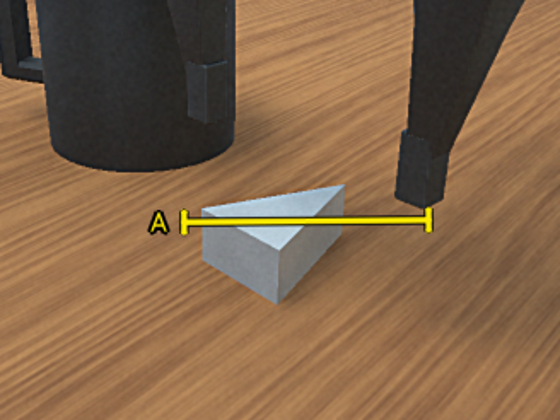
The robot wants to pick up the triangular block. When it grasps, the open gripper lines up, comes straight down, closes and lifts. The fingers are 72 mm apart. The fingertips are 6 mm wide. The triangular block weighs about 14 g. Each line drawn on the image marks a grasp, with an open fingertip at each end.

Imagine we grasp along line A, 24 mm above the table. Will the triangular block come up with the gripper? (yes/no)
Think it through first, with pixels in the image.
Open fingertips: (184, 222) and (428, 220)
Way in: clear.
Between the pads: nothing. They close 5 mm short of it.
Answer: no
